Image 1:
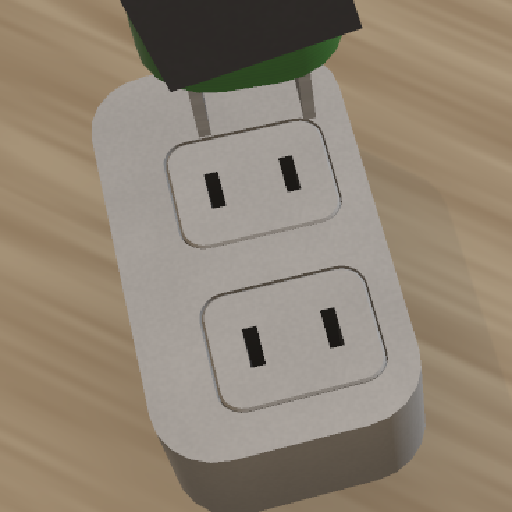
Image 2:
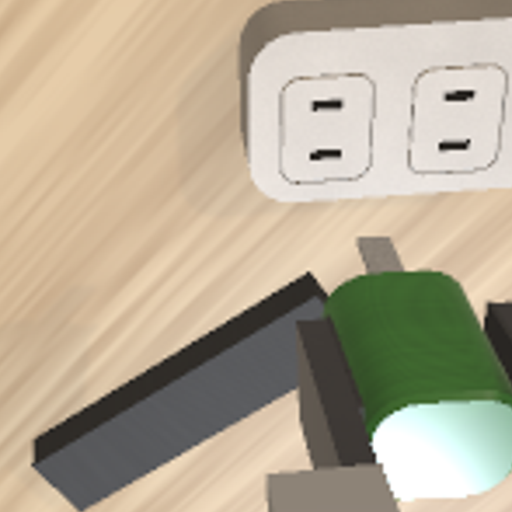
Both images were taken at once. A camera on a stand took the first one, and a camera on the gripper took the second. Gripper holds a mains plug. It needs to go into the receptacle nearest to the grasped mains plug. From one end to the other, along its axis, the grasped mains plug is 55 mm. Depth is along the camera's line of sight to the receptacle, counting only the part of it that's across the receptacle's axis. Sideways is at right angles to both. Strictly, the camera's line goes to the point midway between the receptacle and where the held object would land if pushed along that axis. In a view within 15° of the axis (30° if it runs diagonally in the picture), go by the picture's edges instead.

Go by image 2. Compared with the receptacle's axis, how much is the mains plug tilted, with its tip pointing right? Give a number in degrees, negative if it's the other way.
-1
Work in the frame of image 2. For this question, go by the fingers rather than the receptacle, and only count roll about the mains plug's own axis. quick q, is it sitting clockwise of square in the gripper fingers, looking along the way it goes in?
yes
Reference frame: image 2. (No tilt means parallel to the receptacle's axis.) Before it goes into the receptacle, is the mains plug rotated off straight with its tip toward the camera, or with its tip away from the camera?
It's rotated with its tip toward the camera.
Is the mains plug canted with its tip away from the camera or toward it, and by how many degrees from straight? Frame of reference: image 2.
Tip toward the camera, 2°
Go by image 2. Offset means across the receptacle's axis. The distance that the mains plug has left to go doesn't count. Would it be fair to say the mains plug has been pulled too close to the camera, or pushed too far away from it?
pushed
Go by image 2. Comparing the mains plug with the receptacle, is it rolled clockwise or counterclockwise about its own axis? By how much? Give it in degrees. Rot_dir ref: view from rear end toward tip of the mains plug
Clockwise, 3°
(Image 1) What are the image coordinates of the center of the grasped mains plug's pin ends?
(254, 109)
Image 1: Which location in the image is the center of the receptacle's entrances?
(293, 337)
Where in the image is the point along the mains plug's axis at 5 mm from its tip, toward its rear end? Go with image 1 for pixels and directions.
(249, 82)
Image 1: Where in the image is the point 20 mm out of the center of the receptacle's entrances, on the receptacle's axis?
(277, 271)
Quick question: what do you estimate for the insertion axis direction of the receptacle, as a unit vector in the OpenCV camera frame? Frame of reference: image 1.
[-0.05, 0.45, 0.89]
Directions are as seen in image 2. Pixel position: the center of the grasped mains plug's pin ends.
(369, 267)
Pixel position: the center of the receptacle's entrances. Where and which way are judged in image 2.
(326, 130)
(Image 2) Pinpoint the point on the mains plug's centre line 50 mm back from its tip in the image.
(436, 432)
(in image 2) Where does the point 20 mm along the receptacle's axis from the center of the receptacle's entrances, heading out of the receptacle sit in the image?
(341, 168)
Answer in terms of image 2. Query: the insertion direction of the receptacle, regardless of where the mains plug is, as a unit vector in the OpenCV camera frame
[-0.04, -0.58, 0.81]
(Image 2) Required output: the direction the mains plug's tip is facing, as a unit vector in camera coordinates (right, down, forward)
[-0.07, -0.60, 0.80]
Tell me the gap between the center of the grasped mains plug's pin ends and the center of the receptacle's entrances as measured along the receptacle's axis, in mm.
59.1 mm
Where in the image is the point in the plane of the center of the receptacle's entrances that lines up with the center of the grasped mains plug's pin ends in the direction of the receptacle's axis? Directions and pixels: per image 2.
(321, 136)
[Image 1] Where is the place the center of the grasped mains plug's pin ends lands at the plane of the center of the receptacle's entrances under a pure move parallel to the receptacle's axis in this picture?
(304, 340)
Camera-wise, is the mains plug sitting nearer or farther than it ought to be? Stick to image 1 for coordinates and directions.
nearer
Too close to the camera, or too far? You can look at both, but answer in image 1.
Too close.
